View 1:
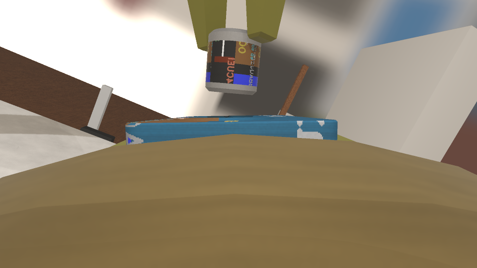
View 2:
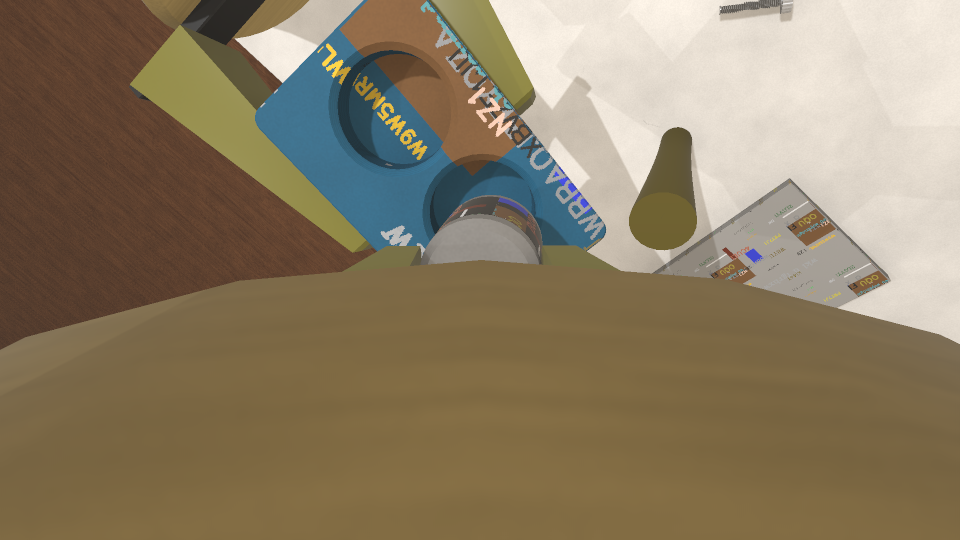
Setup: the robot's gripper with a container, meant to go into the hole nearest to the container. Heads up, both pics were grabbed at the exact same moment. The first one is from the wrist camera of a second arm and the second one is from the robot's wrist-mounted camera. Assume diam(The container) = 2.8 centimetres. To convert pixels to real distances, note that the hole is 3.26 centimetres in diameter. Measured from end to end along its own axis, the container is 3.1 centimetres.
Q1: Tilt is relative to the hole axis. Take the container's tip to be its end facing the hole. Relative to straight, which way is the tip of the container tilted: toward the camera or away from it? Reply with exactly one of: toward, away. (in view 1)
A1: away
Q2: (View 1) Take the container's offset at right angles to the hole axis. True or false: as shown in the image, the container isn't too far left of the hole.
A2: True
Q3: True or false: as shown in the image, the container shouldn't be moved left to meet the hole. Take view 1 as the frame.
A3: False
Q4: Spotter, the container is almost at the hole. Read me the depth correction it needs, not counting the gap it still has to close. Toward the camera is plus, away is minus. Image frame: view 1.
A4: +5 mm
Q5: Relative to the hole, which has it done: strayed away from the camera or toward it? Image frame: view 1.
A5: away
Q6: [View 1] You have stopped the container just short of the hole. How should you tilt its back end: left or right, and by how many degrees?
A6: Left, 5.7°
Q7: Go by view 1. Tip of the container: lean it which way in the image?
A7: Right
